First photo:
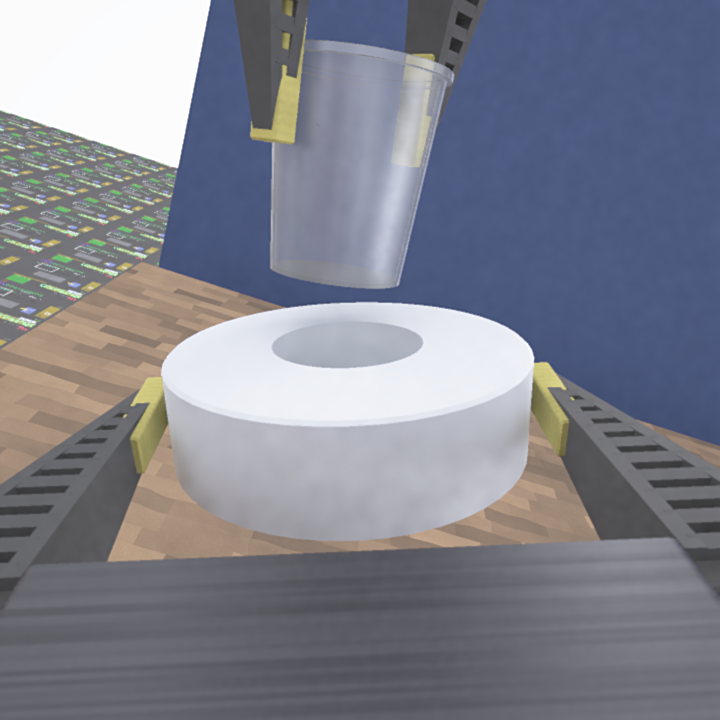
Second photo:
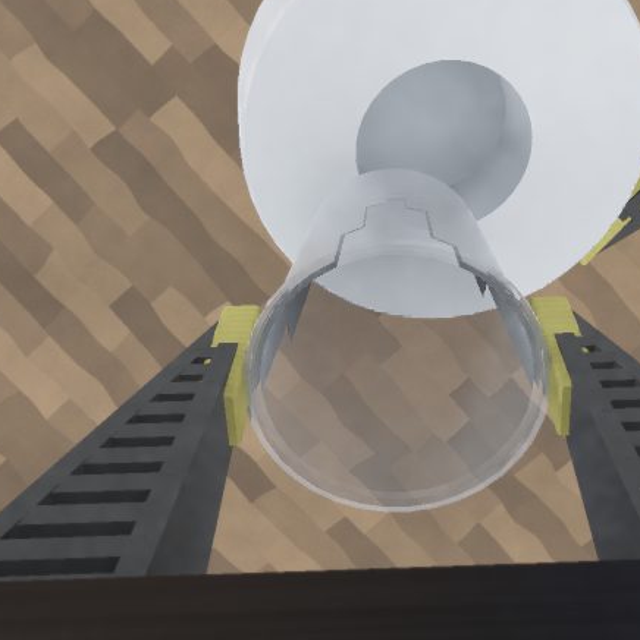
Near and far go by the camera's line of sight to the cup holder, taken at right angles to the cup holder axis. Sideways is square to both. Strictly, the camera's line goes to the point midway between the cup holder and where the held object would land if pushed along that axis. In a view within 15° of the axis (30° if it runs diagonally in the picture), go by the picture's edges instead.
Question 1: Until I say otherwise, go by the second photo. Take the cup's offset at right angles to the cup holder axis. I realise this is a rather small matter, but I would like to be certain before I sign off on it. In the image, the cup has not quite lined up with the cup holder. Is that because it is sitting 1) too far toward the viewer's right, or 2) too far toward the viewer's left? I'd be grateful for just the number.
2
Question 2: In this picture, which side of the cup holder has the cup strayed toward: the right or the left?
It has strayed toward the left.
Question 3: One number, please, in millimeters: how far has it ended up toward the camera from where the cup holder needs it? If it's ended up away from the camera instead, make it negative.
-10 mm
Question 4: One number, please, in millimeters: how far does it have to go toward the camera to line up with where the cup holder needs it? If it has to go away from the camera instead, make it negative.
+10 mm
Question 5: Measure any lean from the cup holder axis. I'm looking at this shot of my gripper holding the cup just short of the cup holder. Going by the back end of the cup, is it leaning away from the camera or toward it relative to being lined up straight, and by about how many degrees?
Toward the camera, 8°
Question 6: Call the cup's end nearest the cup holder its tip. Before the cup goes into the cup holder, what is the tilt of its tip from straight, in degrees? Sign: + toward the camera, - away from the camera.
-8°
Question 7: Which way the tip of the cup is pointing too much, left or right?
It points too much to the right.
